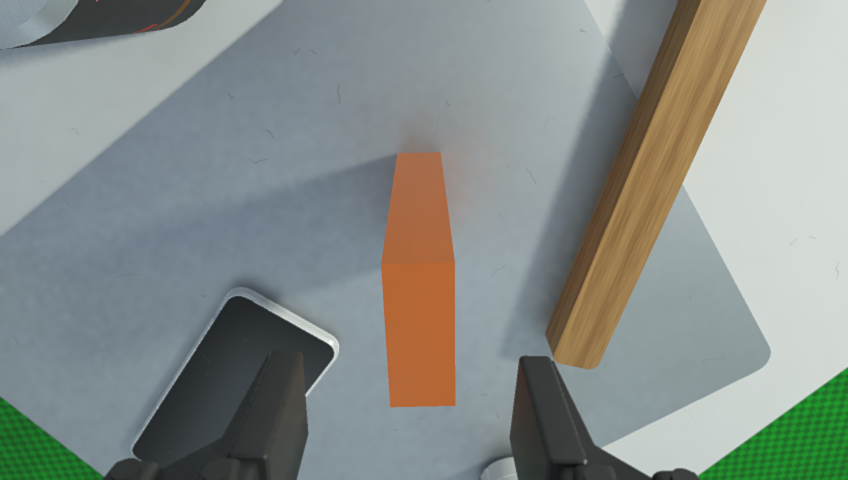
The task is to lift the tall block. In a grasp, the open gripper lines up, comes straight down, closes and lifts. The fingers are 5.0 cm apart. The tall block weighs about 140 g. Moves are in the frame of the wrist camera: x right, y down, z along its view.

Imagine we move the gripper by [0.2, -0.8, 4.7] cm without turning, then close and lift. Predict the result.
It's held firmly, and lifts cleanly.
